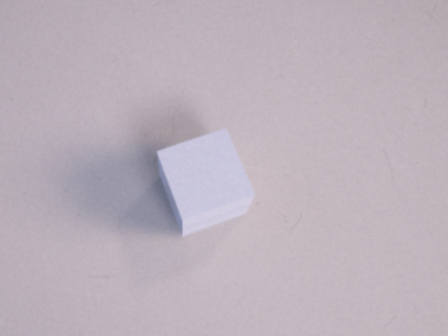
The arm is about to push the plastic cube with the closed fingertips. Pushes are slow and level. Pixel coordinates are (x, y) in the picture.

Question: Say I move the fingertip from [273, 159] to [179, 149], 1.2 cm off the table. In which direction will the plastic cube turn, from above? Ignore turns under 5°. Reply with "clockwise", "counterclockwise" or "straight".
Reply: counterclockwise

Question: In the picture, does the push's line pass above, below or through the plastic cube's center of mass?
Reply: Above it

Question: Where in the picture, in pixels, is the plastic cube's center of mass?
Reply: [203, 184]

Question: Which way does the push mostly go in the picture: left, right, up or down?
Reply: left
